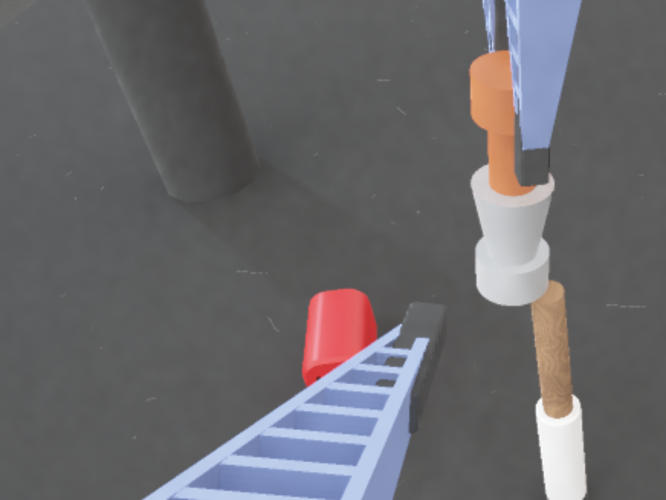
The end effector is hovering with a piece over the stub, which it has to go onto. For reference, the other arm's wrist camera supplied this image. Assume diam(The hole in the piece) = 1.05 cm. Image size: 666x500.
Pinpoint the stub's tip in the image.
(546, 291)

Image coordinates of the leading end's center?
(512, 282)

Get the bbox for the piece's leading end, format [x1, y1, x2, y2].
[476, 260, 548, 306]

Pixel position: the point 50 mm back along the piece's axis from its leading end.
(512, 134)

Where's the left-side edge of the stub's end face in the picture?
(529, 293)

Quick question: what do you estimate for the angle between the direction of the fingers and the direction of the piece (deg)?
0°

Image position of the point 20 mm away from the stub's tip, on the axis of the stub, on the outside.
(541, 238)

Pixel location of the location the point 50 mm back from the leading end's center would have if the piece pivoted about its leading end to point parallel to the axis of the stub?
(493, 138)

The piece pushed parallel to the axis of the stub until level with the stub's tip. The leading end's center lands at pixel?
(512, 285)

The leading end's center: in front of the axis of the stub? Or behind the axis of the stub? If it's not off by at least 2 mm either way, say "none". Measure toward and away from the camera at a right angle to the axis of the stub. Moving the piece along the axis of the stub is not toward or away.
Behind

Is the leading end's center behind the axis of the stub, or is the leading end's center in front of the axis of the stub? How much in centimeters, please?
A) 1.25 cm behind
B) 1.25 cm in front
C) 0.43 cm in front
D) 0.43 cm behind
D

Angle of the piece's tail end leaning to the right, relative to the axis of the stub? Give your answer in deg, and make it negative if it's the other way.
6

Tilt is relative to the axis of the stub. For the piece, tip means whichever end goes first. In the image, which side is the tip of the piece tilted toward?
Left

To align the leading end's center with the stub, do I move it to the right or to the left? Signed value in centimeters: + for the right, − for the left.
0.98

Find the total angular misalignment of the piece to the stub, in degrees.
6°
